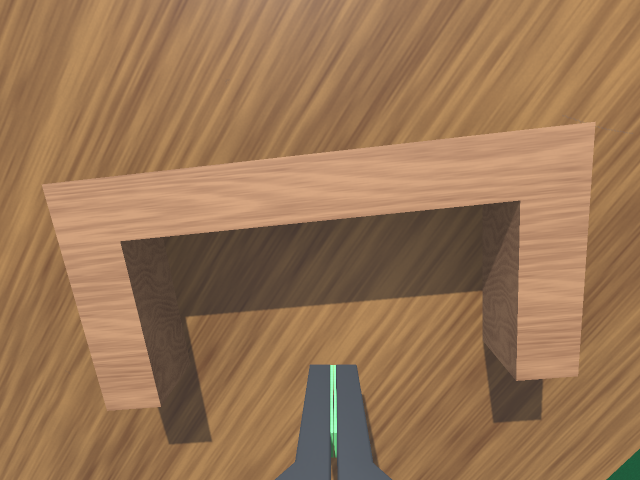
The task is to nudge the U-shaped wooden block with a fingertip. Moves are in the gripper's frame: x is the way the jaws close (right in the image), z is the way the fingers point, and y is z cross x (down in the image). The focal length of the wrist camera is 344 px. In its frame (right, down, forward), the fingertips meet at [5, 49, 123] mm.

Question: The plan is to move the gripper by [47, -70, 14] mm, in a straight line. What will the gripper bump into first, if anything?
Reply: The U-shaped wooden block
